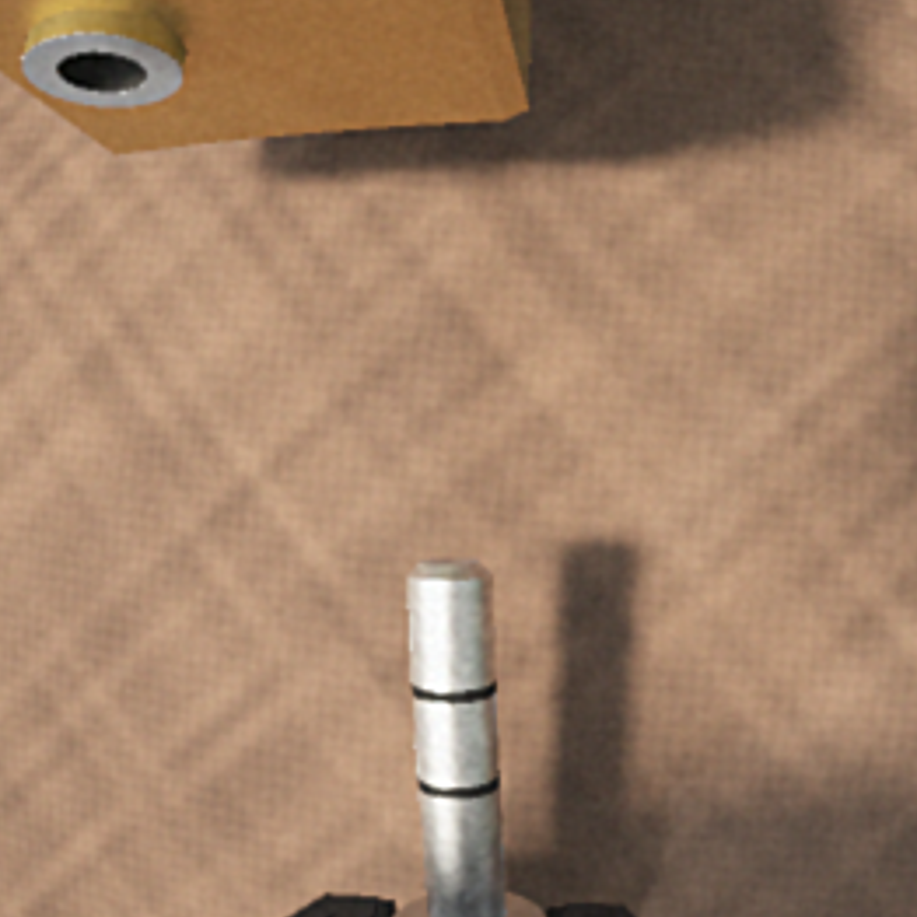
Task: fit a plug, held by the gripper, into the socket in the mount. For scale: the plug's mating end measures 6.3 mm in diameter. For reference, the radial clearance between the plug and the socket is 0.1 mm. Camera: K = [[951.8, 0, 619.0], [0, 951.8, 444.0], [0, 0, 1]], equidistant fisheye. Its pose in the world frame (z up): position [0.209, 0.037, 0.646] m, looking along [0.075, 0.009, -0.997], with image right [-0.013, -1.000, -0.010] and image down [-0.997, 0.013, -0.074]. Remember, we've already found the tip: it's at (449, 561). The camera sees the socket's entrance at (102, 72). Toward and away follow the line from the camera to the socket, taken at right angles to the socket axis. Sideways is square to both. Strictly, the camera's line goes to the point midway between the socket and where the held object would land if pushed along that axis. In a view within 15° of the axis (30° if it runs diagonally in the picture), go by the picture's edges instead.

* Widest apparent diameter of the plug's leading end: 60 px
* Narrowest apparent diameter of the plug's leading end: 8 px
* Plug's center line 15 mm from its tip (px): (457, 754)
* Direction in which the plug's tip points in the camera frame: [-0.01, -1.00, -0.02]
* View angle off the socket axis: 65°
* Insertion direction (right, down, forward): [-0.01, -1.00, 0.07]
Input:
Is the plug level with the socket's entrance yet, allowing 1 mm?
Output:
No
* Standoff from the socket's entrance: 33 mm
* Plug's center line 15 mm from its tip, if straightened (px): (454, 759)
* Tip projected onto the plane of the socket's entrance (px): (455, 140)
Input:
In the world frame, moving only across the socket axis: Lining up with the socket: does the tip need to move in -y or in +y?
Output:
+y
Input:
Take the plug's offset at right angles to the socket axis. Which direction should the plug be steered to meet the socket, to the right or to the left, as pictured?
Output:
It should be steered to the left.
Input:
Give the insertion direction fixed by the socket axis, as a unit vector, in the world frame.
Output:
[1.00, 0.00, 0.00]
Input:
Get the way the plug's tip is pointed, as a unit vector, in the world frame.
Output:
[1.00, 0.00, 0.09]
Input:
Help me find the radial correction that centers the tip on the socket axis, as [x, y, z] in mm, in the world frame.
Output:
[0.0, 21.6, 17.7]
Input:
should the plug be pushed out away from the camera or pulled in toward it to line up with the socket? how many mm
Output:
pulled in toward the camera, 8 mm
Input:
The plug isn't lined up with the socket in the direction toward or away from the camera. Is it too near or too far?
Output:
Too far
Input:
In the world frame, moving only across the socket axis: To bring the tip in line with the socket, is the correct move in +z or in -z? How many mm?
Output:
+z, 18 mm
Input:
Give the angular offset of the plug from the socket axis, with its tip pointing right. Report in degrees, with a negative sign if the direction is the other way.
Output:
-2
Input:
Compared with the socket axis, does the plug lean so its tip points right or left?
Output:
Left
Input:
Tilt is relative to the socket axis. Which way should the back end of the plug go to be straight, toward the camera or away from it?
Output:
Toward the camera, by 5°.
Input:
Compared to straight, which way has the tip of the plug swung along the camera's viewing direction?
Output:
Toward the camera
